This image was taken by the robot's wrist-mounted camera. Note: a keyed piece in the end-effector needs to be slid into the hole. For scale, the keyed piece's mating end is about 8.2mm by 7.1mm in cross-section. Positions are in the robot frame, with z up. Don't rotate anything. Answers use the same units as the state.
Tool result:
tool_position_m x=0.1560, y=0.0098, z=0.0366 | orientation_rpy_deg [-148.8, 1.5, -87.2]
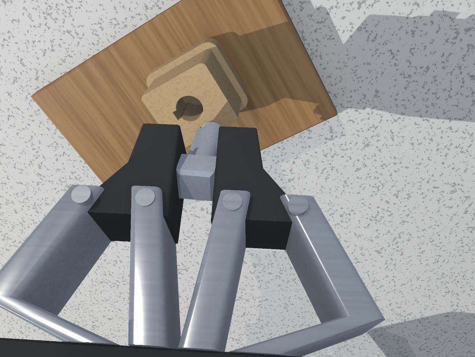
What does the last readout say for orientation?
[-148.8, 1.5, -87.2]
